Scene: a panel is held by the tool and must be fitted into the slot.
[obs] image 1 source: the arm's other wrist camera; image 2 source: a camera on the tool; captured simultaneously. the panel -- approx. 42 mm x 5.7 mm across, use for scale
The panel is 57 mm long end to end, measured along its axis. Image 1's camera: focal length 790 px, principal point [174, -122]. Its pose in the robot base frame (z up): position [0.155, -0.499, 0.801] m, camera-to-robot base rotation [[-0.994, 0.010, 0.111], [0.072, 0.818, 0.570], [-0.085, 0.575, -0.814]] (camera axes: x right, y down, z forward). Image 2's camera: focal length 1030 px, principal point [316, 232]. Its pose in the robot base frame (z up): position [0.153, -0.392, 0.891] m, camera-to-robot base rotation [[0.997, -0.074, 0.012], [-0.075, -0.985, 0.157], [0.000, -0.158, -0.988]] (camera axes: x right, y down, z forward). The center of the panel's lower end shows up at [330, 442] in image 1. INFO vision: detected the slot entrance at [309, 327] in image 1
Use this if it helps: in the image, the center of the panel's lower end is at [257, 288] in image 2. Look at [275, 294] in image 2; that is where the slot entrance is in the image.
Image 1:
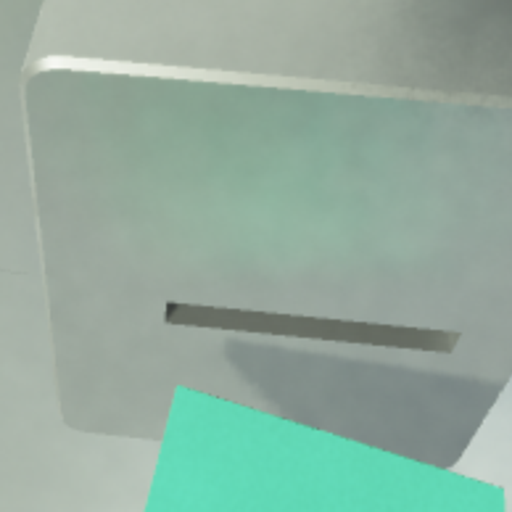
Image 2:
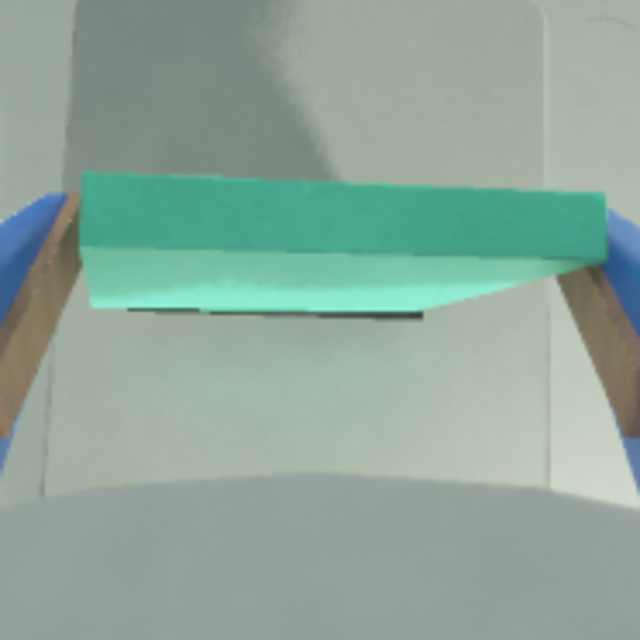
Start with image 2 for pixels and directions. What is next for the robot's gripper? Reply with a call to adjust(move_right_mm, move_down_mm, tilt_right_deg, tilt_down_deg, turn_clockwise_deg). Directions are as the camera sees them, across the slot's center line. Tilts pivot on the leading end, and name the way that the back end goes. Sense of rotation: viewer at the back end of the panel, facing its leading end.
adjust(1.8, -0.7, -11, 0, 2)
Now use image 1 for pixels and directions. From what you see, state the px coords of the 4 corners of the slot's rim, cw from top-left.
[166, 301], [462, 332], [451, 353], [164, 323]
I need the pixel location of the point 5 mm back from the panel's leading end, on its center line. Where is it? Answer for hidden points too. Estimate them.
[325, 486]
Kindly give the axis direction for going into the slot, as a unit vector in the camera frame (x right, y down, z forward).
[0.08, -0.57, 0.81]
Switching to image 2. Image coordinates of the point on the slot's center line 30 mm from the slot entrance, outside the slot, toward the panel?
[265, 268]
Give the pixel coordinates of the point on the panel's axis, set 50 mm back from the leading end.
[339, 230]
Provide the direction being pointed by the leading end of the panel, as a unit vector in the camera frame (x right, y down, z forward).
[-0.19, 0.15, 0.97]
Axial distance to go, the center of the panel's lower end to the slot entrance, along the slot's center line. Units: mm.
14.7 mm
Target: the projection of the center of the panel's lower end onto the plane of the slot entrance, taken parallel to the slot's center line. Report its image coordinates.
[262, 298]
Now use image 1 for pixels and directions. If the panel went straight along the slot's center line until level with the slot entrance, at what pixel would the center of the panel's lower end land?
[323, 326]
